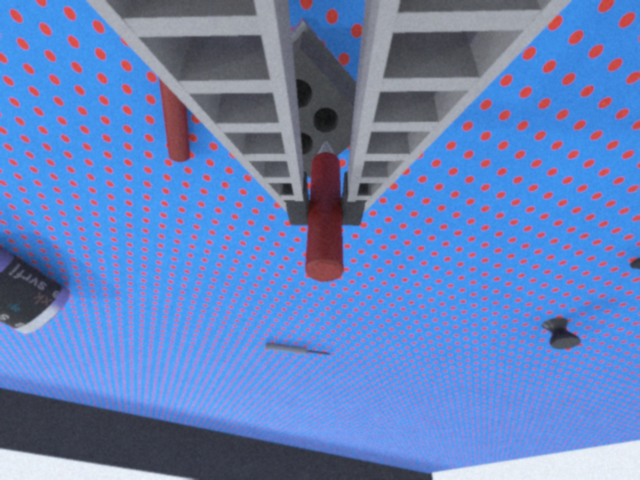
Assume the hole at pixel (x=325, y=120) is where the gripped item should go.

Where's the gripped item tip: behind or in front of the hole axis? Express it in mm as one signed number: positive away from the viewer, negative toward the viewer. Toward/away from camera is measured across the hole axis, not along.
8.2

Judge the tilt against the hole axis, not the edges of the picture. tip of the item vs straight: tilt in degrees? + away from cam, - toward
-3°

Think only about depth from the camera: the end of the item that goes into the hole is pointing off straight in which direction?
Toward the camera
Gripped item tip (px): [326, 143]
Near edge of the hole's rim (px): [325, 107]
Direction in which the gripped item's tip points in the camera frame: [0.03, -0.77, 0.64]
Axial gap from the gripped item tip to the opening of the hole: 8.1 mm
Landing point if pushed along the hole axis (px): [326, 135]
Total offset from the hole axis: 8.2 mm
